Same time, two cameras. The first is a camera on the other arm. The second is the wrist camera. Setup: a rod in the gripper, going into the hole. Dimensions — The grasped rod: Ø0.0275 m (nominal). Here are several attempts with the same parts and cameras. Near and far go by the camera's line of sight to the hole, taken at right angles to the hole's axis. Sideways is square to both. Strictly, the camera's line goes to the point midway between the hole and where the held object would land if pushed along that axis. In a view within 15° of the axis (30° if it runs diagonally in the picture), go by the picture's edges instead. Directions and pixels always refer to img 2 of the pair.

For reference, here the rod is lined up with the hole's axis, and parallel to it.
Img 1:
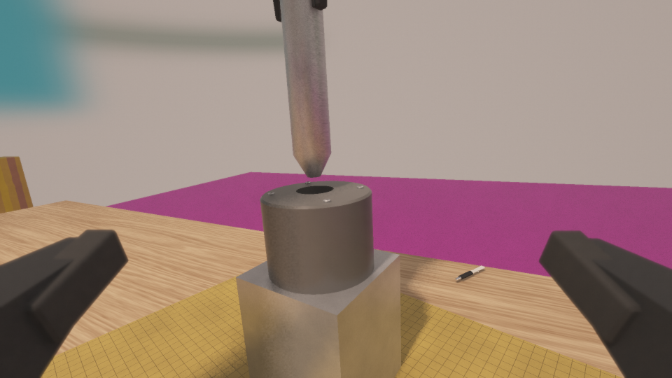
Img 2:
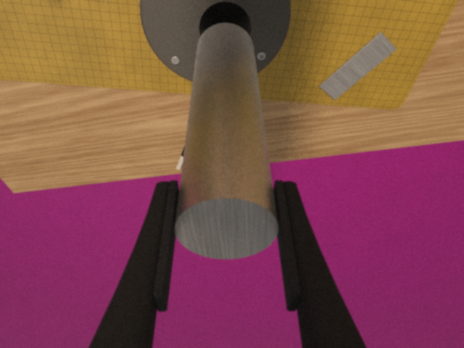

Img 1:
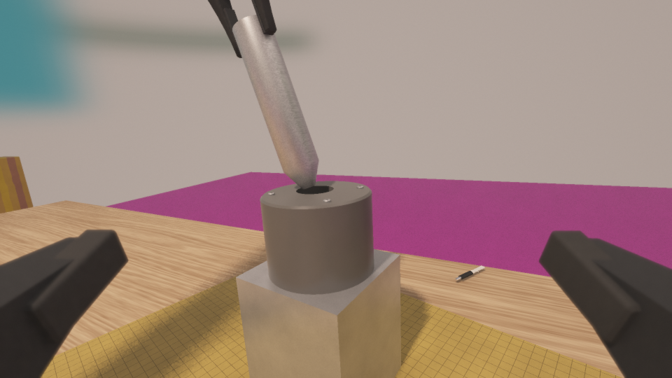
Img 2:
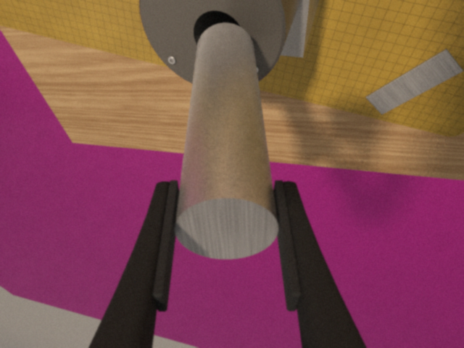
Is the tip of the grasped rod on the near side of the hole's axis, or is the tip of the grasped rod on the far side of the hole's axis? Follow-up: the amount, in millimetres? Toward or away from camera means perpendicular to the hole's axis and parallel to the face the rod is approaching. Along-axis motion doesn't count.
Near side, 3.7 mm
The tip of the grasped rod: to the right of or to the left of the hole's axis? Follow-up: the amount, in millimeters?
Right, 2.8 mm

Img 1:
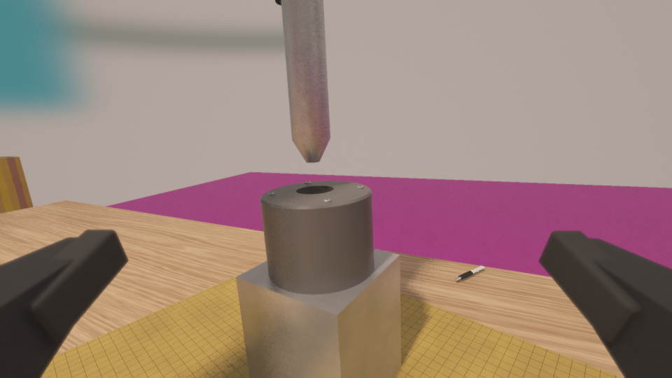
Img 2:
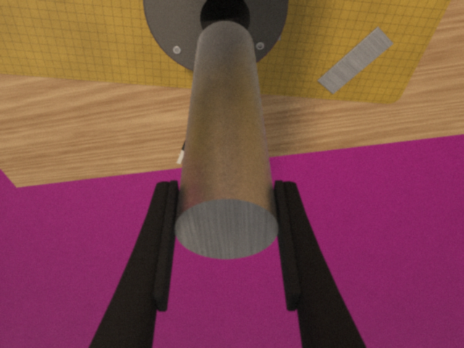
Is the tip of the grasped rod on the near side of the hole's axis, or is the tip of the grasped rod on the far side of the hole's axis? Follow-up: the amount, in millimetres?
Near side, 0.1 mm
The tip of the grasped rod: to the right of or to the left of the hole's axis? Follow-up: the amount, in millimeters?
0.0 mm
